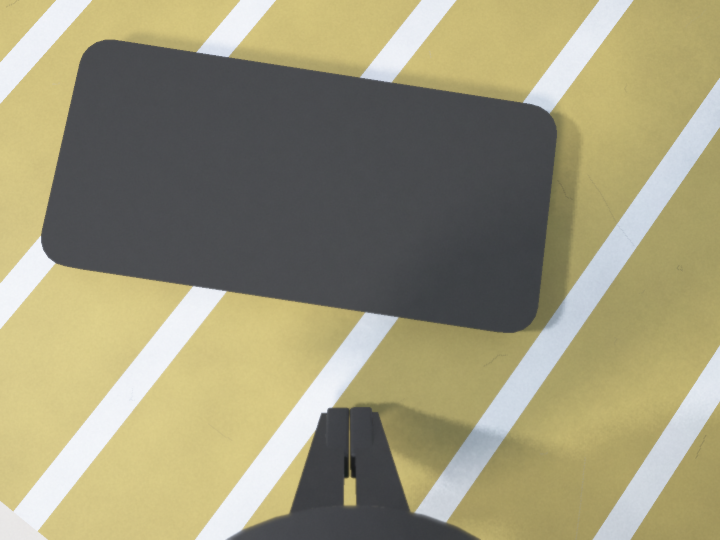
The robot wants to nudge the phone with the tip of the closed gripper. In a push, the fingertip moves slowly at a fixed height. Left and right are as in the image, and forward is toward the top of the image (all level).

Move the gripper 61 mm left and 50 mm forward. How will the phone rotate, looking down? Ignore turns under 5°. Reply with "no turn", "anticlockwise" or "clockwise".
clockwise

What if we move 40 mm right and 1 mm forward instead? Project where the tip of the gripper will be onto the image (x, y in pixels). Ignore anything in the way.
[484, 414]
